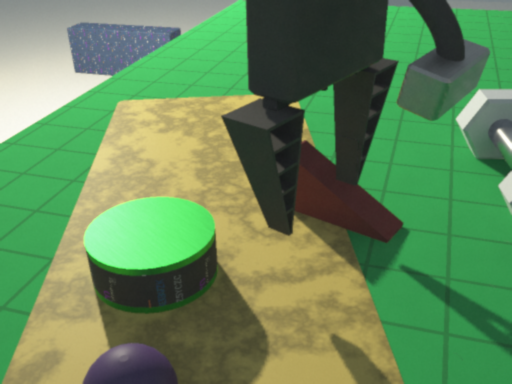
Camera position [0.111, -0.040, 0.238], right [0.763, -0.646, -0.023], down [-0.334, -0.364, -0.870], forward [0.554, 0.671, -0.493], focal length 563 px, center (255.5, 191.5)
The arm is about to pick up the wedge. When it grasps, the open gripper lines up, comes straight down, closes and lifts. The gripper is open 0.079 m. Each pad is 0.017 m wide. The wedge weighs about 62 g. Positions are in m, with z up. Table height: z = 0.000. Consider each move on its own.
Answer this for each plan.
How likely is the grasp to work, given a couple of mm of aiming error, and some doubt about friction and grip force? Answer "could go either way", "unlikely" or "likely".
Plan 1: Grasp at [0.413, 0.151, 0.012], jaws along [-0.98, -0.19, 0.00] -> unlikely
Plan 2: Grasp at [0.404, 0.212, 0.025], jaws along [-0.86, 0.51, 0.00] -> unlikely
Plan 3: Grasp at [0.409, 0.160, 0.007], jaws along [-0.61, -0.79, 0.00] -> unlikely
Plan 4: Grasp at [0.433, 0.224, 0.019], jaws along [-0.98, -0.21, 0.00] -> unlikely
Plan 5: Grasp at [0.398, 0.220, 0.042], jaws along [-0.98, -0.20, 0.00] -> unlikely
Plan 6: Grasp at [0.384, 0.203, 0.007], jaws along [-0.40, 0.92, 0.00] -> unlikely
